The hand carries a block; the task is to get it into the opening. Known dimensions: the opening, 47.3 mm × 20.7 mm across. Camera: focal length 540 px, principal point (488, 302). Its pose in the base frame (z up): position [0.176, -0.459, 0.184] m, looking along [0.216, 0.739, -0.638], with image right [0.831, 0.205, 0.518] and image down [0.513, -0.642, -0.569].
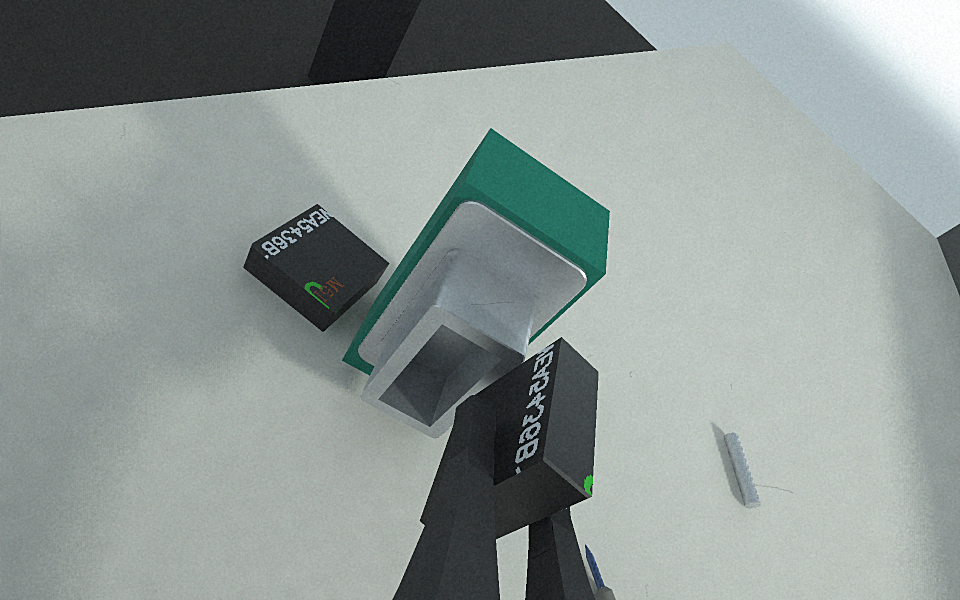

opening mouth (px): (435, 380)
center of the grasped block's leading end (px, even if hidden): (526, 387)
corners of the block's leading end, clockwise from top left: (463, 403), (561, 338), (595, 370), (495, 430)
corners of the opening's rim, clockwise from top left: (442, 324), (501, 359), (429, 427), (378, 399)
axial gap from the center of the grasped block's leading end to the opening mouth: 4.9 mm
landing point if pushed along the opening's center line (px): (528, 375)
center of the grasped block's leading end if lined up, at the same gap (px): (431, 392)

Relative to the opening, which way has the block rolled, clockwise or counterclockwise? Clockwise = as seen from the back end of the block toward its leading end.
clockwise

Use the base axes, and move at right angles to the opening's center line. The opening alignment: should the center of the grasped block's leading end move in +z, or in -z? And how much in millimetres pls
-z, 23.5 mm

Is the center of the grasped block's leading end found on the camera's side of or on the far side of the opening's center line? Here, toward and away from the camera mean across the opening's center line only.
camera's side

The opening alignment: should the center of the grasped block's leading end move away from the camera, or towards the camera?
away

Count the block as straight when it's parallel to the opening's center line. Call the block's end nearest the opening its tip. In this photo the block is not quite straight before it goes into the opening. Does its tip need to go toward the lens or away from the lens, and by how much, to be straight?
Toward the lens, 8°

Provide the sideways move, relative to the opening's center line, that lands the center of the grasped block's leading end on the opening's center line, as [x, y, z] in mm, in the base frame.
[-20.0, -0.1, -23.5]

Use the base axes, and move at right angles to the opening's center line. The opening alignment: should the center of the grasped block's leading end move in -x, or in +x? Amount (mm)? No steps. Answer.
-x, 20.0 mm

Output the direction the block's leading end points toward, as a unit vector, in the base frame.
[0.07, 0.99, -0.11]

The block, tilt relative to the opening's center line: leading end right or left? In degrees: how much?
right, 2°

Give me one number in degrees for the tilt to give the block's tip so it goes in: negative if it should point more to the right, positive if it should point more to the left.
+2°
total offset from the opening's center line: 30.9 mm
